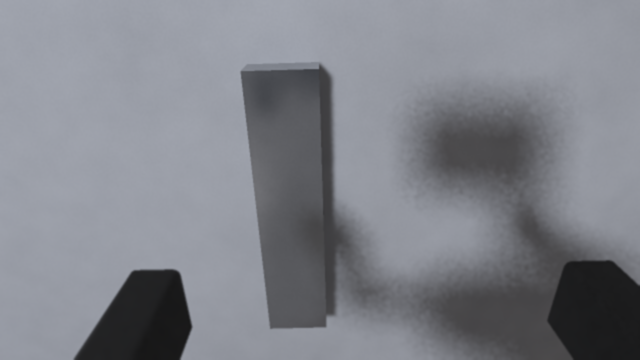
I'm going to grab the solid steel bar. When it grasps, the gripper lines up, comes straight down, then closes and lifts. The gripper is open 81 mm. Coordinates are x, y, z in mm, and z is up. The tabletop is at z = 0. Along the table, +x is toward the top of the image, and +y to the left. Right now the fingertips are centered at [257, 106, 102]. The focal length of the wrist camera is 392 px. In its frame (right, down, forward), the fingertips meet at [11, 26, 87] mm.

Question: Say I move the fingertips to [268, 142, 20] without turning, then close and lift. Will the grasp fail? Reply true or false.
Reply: true

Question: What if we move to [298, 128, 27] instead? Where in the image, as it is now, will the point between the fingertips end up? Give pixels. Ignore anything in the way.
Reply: [286, 54]

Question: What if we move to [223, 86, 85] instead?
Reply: [423, 344]

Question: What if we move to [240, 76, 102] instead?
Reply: [491, 351]

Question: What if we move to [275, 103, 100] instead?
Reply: [385, 224]

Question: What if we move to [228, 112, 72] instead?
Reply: [333, 302]

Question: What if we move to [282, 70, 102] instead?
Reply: [562, 200]

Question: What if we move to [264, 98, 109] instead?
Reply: [413, 295]
